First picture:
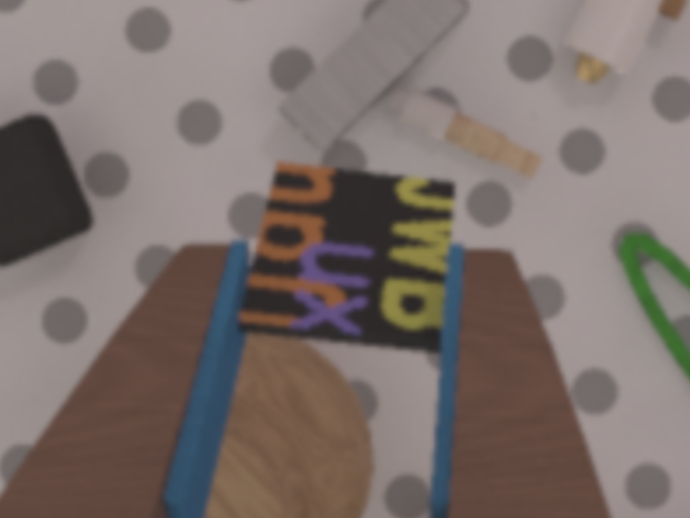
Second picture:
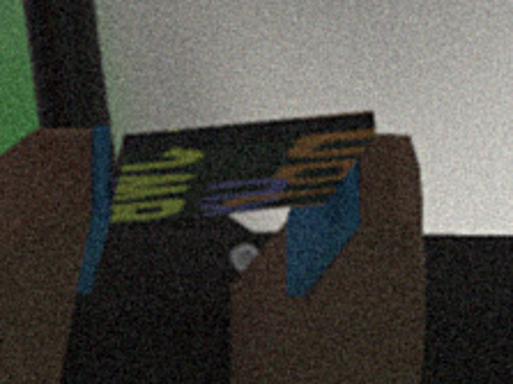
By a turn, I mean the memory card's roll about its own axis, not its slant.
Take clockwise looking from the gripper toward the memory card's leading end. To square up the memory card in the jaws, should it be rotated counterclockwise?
yes
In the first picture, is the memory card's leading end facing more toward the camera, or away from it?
away
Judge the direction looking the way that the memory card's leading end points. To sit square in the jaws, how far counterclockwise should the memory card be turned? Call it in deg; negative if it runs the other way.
7
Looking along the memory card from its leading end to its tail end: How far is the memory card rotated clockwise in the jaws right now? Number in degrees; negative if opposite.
-7
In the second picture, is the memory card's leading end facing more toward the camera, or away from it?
toward
